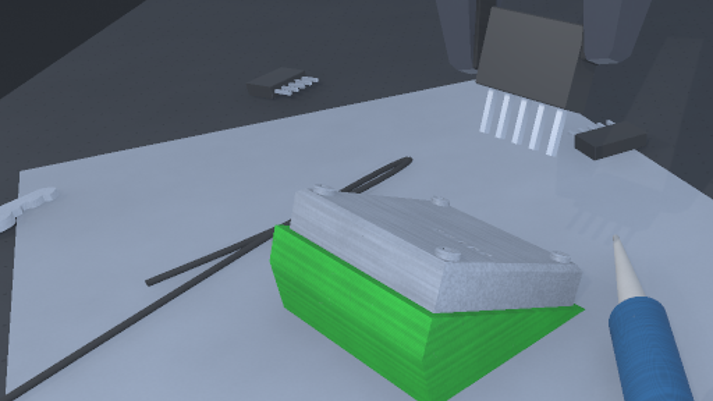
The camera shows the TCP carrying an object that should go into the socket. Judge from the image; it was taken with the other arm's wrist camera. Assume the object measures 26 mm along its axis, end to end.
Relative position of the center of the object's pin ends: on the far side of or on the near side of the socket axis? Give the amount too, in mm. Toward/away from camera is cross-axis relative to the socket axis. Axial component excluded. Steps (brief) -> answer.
Leading end at (516, 143), socket at (461, 242)
Gap along the axis ≈ 32.7 mm
Pushed straight in, it lands at (480, 285)
Its miss has a component of 37.3 px to the near side
Scale that way ≈ 0.93 px/mm
Offset = 37.3 / 0.93 = 40.1 mm
=> Near side, 40.1 mm
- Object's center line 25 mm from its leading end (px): (545, 21)
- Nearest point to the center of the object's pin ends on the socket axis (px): (489, 123)
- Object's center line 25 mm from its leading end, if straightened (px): (546, 22)
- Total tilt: 1°
